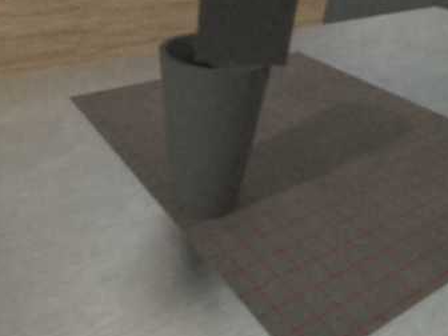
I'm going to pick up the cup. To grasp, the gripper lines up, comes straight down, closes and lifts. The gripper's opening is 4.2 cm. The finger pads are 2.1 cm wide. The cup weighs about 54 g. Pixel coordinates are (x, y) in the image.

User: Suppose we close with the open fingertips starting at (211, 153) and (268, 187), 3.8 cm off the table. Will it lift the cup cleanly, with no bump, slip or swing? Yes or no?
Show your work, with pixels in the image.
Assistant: Way in: clear.
The fingers overlap it by 6.2 cm from their tips.
Width at the pads: 0.8 cm
Once gripped, the pads press on it about 15° from head-on.
Weight: about 54 g
Center of mass: (209, 132), 2.6 cm horizontally from the middle of where it's gripped
The pads can hold that.
Answer: Yes
